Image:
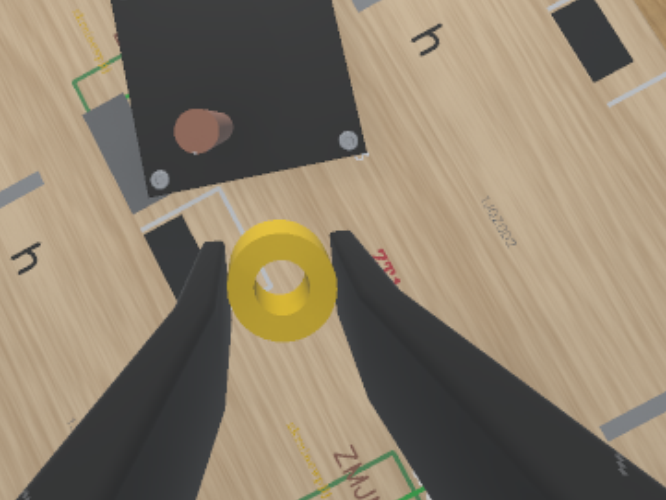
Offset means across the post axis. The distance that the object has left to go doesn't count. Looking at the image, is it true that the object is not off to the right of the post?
No
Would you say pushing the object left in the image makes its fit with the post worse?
No
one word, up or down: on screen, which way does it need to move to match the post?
up
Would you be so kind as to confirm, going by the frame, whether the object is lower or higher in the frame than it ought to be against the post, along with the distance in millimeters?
Lower, 29 mm
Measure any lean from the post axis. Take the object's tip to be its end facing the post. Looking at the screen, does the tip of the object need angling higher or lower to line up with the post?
Lower
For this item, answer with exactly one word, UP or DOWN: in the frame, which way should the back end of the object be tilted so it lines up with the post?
UP
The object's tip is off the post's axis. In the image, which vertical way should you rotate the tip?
Down
